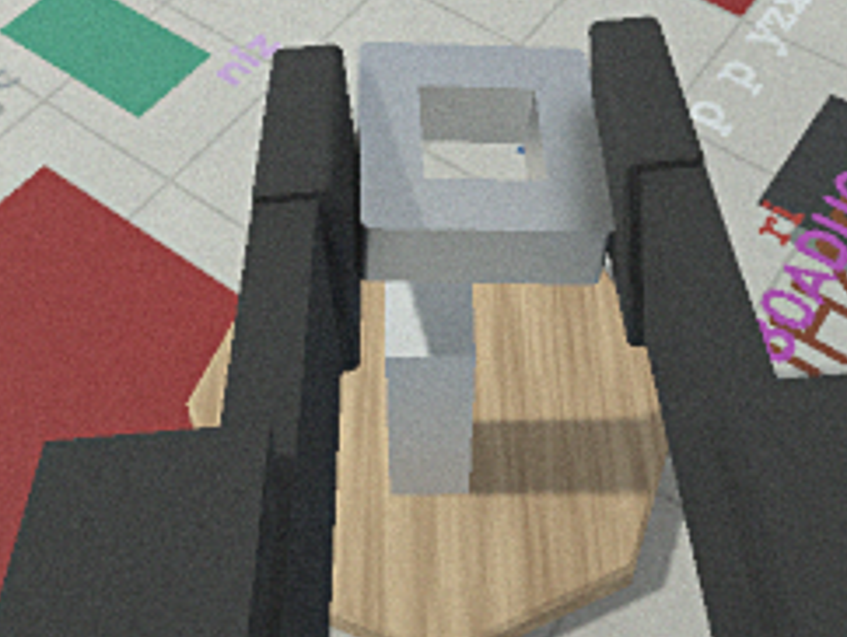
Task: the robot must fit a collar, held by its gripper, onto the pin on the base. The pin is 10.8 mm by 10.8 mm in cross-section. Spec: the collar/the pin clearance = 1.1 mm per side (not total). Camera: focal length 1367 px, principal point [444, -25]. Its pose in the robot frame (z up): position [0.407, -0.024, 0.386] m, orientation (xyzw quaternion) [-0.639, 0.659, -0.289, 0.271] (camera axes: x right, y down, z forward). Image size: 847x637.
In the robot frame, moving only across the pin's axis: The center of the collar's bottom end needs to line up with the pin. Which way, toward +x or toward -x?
-x
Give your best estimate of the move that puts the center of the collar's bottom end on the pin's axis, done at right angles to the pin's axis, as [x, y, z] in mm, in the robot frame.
[-2.3, 4.7, 0.0]
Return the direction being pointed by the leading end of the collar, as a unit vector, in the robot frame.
[-0.02, 0.09, -1.00]
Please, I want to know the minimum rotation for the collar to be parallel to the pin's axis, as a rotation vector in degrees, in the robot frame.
[-5, -1, 0]
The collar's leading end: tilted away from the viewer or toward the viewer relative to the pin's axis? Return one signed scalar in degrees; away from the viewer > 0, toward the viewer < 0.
-1
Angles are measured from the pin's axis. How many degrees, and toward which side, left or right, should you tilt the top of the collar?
5 degrees, left
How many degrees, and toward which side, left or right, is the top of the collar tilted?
5 degrees, right
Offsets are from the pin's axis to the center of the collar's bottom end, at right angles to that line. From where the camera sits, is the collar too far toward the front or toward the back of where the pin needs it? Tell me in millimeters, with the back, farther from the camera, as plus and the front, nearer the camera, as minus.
+3 mm
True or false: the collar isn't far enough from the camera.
False
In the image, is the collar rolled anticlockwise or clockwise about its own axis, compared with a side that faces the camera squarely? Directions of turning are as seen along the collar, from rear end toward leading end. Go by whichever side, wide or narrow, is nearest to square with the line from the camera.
anticlockwise
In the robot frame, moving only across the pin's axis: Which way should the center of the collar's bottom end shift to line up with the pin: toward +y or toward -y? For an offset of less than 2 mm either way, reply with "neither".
+y
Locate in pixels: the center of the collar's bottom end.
[471, 186]
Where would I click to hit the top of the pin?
[429, 317]
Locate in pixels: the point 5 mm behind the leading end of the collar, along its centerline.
[476, 157]
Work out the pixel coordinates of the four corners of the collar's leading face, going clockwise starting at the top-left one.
[354, 97], [571, 103], [602, 286], [355, 283]
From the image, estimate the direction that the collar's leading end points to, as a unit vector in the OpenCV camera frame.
[-0.10, 0.74, 0.67]
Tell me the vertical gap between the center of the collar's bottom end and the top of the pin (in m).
0.022
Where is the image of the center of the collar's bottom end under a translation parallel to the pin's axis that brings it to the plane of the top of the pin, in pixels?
[466, 299]
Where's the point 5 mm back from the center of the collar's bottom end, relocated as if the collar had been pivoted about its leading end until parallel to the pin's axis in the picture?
[472, 158]
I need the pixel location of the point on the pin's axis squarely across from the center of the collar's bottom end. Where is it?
[430, 204]
